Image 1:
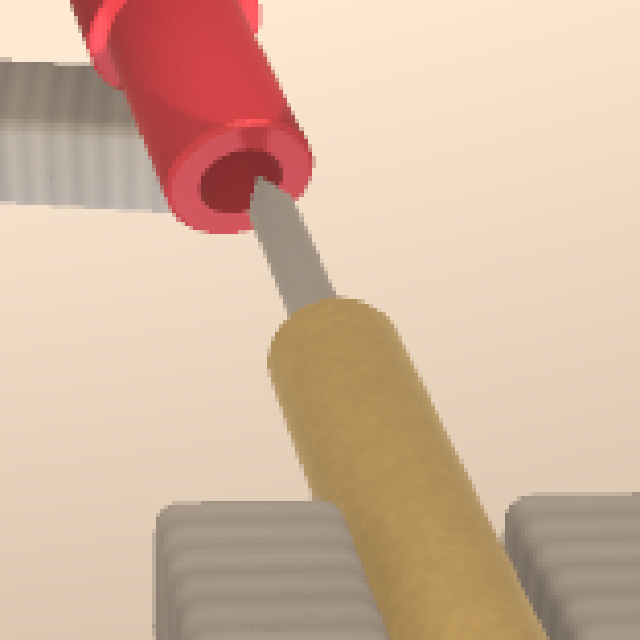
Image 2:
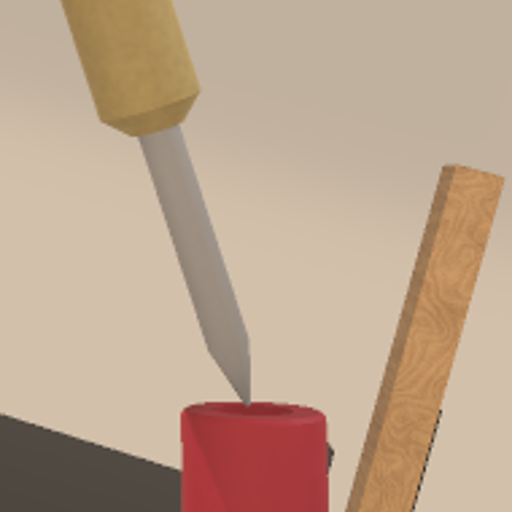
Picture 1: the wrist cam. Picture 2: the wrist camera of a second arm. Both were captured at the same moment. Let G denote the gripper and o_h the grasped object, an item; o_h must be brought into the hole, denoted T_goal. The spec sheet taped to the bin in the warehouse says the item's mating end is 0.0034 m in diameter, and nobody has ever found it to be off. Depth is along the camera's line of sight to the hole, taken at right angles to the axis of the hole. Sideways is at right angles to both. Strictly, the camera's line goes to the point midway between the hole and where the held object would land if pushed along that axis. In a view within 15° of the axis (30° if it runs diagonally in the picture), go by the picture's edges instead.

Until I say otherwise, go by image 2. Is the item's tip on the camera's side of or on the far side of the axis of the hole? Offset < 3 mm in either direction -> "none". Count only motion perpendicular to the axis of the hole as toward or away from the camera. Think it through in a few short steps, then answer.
Image 2: tip at [248, 404], hole at [252, 409]
Image 1: tip at [259, 180], hole at [241, 181]
Let g be the gap along the axis, d the offset away from image 2's camera, and s the offset to the right in image 2
s ≈ -0.3 mm
In image 2 it looks 0.4 mm out along the axis: 0.99 g + 0.13 d = 0.4
In image 1 it looks 1.3 mm across the axis (right is positive): 0.85 d - 0.52 s = 1.3
Solving: g = 0.2 mm, d = 1.3 mm
Final answer: none
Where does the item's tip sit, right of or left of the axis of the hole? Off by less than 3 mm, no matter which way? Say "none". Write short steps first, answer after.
Tip at [248, 404], hole at [252, 409]
Gap along the axis ≈ 0.2 mm
Pushed straight in, it lands at [248, 407]
Its miss has a component of 4.4 px left
Scale that way ≈ 12.76 px/mm
Offset = 4.4 / 12.76 = 0.3 mm
Final answer: none
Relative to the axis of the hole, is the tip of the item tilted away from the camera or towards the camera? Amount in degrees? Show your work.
If it were straight, the item would be seen about 83° from end-on
It's seen about 72° from end-on
Its rear end leans 83 - 72 = 11° towards the camera, so its tip points away from the camera
Final answer: Away, 11°
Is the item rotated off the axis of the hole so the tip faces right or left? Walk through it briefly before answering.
Tip at [248, 404]
30 mm back along its center line: [134, 56]
If it were straight, that would be at [240, 40]
The difference has a component of 104.2 px left
At about 12.48 px/mm, that's 104.2 / 12.48 = 8.3 mm
Its rear end leans asin(8.3 / 30) = 16° that way, so its tip points right
Final answer: Right
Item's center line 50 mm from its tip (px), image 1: [436, 600]
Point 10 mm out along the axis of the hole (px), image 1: [283, 278]
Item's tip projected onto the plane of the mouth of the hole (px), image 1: [258, 178]
